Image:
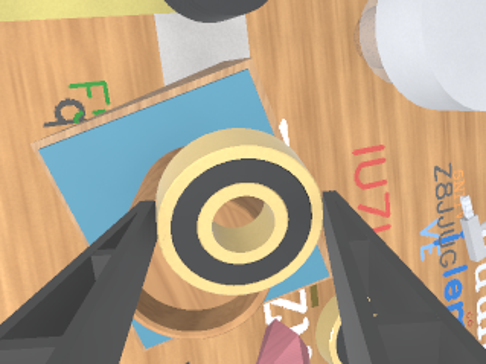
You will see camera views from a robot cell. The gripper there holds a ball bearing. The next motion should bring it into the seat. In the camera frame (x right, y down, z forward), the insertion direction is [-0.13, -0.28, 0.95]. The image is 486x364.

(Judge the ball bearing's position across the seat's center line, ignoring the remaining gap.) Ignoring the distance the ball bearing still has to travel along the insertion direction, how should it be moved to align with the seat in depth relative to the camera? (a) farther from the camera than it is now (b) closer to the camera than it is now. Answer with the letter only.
a
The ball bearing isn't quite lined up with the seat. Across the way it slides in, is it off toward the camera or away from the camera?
toward
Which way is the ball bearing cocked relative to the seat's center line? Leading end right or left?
Left
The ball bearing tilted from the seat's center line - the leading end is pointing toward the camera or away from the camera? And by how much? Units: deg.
6 degrees toward
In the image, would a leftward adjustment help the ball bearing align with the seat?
Yes
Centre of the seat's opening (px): (193, 269)
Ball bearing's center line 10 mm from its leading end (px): (242, 221)
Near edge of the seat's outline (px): (196, 200)
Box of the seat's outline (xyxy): [118, 200, 266, 333]
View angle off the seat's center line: 26 degrees
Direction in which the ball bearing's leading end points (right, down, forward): [-0.26, -0.38, 0.89]
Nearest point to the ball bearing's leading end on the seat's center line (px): (192, 278)
